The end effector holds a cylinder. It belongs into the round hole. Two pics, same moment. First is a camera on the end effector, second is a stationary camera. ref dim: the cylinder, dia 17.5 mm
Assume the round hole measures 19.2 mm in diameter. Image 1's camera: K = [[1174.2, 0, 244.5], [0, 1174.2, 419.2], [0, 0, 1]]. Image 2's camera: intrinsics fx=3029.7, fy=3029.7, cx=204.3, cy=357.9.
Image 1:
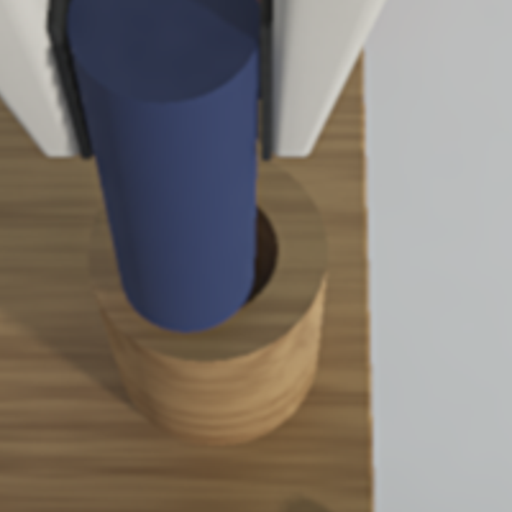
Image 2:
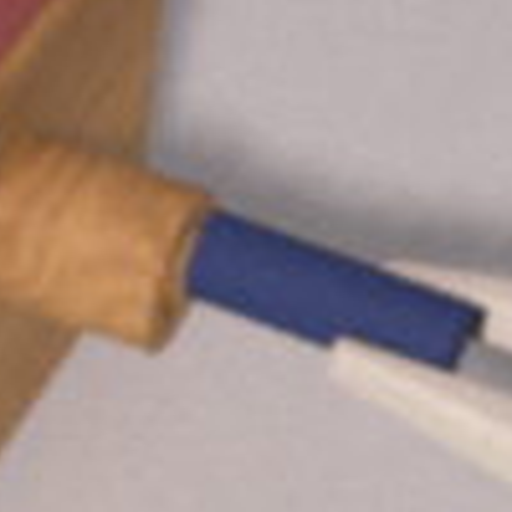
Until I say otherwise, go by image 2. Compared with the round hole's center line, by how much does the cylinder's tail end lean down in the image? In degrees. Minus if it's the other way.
1

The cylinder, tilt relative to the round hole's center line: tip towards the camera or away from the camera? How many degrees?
1 degree away

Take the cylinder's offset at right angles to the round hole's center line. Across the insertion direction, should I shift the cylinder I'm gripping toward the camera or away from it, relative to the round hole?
I should shift it away from the camera.

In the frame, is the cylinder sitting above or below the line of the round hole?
Above

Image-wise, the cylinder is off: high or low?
High
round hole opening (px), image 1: (207, 250)
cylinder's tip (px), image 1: (186, 271)
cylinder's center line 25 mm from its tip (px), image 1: (177, 170)
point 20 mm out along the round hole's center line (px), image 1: (199, 171)
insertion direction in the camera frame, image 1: [0.02, 0.33, 0.94]
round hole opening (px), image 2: (182, 273)
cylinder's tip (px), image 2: (203, 253)
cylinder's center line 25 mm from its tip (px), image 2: (326, 298)
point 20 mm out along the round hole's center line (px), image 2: (282, 309)
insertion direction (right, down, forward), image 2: [-0.92, -0.34, 0.22]
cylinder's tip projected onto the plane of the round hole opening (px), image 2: (190, 248)
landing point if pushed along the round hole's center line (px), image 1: (188, 279)
